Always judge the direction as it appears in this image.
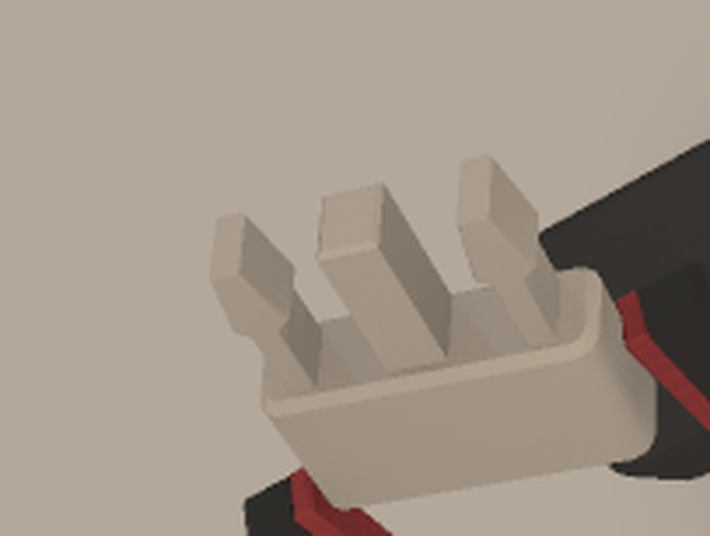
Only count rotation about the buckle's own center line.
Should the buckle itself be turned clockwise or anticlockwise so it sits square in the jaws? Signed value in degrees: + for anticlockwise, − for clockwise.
12
